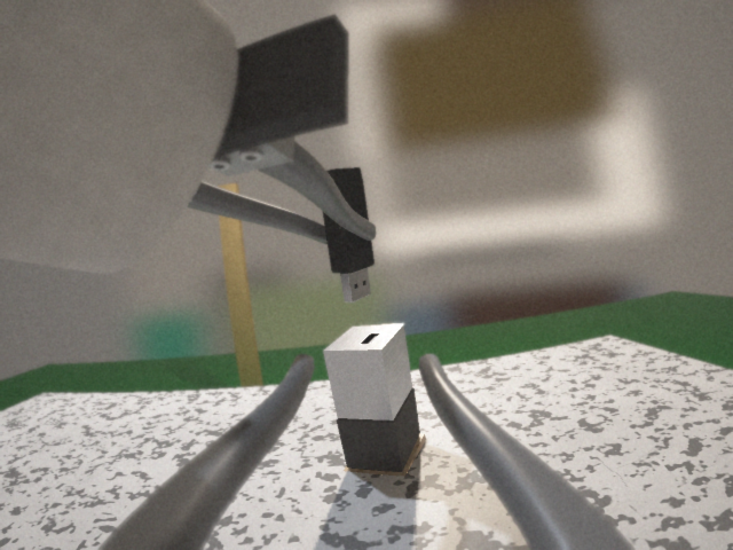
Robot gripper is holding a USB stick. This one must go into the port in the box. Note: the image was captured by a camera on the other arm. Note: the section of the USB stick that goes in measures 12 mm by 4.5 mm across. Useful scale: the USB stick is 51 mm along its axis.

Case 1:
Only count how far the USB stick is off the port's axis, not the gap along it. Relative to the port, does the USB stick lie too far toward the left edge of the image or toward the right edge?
It lies too far toward the left edge.

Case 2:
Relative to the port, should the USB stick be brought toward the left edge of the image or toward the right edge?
It should be brought toward the right edge.

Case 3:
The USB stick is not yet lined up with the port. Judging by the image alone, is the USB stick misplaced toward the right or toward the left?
Toward the left

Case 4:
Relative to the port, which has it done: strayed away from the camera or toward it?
away

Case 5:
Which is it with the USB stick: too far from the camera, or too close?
Too far from the camera, 2.8 mm.

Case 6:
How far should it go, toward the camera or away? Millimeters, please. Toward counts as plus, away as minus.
+2.8 mm
